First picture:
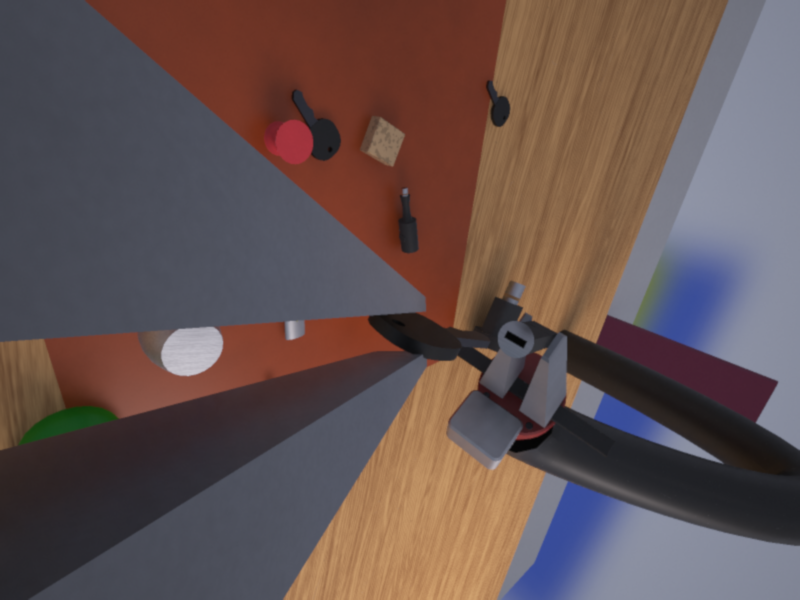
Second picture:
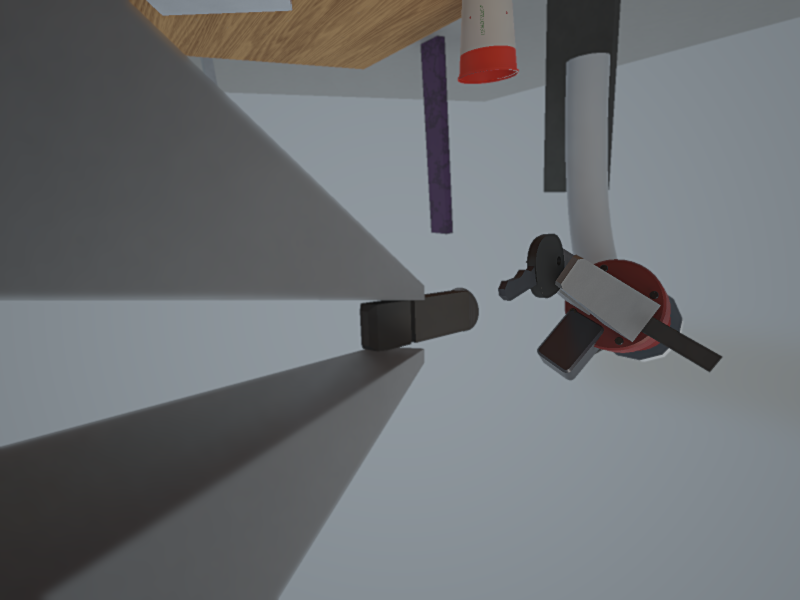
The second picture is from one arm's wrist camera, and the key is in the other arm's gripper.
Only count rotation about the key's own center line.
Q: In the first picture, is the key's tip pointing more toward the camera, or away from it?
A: away
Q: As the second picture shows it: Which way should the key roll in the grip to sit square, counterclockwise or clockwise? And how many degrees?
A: clockwise, 27°
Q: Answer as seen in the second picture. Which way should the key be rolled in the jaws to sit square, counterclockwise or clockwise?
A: clockwise
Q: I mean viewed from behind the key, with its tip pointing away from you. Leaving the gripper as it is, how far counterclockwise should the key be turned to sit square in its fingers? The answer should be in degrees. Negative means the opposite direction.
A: 27
